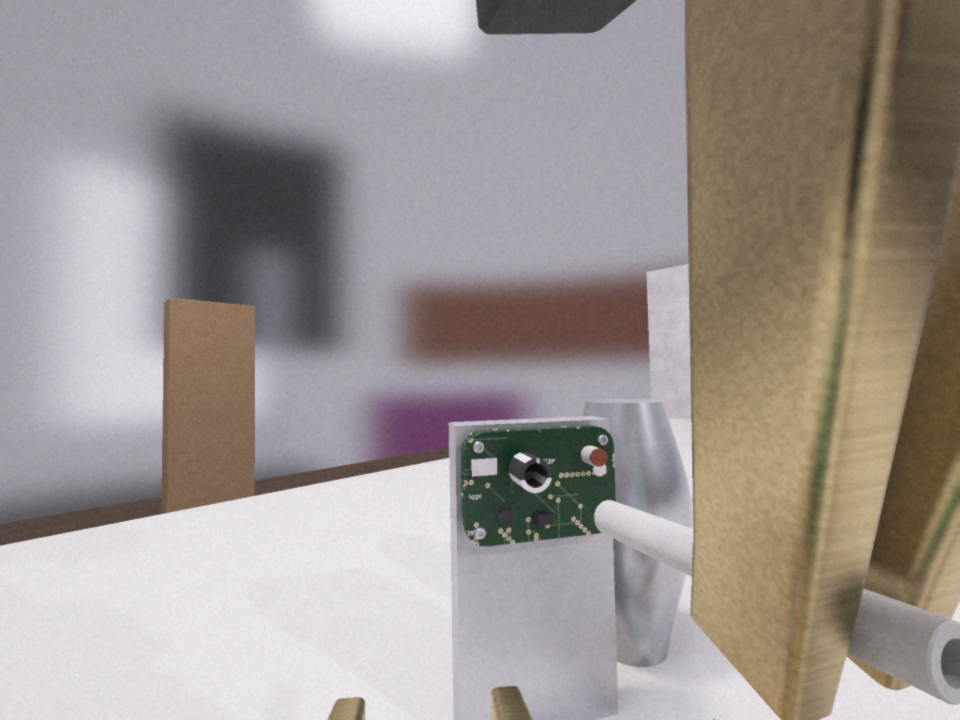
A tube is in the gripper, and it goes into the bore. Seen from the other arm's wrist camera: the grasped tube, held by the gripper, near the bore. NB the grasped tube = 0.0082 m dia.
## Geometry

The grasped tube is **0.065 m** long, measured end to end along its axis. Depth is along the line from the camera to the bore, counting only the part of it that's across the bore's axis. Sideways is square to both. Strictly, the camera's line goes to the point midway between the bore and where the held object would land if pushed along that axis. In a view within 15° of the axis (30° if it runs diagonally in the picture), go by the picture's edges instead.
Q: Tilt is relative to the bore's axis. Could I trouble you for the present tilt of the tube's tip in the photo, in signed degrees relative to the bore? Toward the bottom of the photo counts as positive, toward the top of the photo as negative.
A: +4°
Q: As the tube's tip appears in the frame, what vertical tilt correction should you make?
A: Tip tilted up
